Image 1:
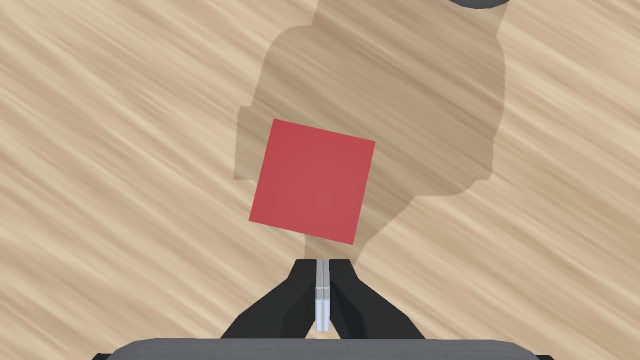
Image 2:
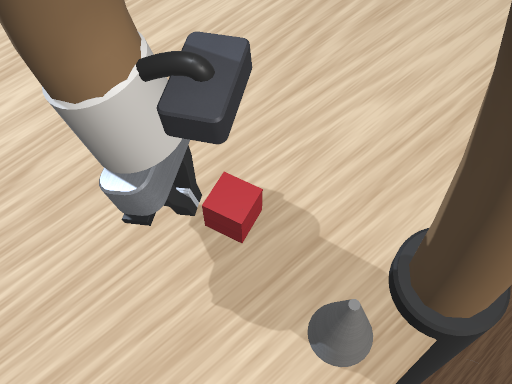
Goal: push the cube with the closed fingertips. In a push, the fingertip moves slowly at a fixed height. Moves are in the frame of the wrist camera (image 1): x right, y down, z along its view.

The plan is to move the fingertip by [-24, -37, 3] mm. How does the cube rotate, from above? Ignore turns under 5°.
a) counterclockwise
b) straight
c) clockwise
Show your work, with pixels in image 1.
The push goes from [322, 278] to [264, 185].
In image 1, it goes mostly up.
The center of mass is at [313, 184].
The push's line passes left of the center of mass.
Pushing up, left of the center of mass, turns it clockwise.
Answer: c

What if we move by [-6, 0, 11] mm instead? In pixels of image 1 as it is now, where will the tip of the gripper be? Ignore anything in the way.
[309, 271]

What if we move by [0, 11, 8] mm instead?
[322, 299]

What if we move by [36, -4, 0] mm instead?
[412, 268]

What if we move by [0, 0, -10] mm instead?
[322, 286]
